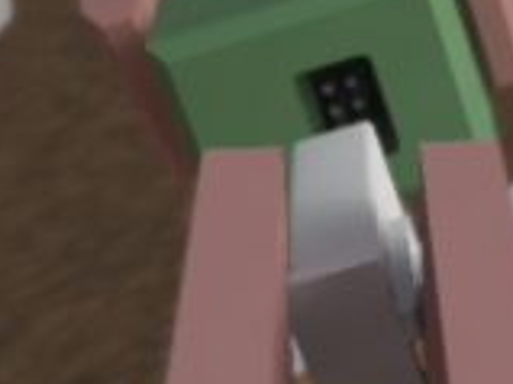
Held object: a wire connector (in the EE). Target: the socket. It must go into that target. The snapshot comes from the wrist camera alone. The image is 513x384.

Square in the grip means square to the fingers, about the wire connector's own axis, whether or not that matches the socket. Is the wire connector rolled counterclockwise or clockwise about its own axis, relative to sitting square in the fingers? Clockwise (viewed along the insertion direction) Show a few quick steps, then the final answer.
Across its tip, its midline runs from [308, 194] to [387, 170]
Square in the fingers, that would run from [306, 183] to [389, 180]
So it's rolled about 16° counterclockwise
So: Counterclockwise

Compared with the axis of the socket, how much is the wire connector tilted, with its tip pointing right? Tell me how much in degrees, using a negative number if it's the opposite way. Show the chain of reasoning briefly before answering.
Tip at [347, 182]
20 mm back along its center line: [351, 298]
If it were straight, that would be at [351, 298]
The difference has a component of 0.2 px right
At about 14.67 px/mm, that's 0.2 / 14.67 = 0.0 mm
Its rear end leans asin(0.0 / 20) = 0° that way
So: 0

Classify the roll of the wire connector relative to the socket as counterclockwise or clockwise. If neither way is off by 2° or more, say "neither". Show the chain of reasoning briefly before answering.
Across its tip, its midline runs from [308, 194] to [387, 170]
Matched to the socket, that would run from [308, 194] to [387, 170]
So it's rolled about 0°
So: neither

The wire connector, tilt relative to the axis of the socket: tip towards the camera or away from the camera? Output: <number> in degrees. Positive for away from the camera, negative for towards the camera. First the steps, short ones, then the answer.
If it were straight, the wire connector would be seen about 23° from end-on
It's seen about 23° from end-on
Its rear end leans 23 - 23 = 0°
So: 0

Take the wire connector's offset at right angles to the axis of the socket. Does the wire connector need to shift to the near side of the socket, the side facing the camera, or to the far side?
near

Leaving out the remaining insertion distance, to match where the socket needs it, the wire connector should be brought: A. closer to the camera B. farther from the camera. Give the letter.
A
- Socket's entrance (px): [347, 114]
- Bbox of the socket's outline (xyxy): [290, 51, 403, 175]
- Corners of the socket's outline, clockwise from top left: [290, 76], [368, 51], [403, 151], [326, 175]
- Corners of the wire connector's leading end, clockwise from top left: [289, 143], [369, 118], [404, 219], [326, 243]
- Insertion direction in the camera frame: [-0.05, -0.41, 0.91]
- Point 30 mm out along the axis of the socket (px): [352, 276]
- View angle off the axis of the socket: 21°
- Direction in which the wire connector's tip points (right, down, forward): [-0.05, -0.41, 0.91]
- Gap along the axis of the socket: 9.3 mm
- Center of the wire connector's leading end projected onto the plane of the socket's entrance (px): [346, 137]
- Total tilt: 0°
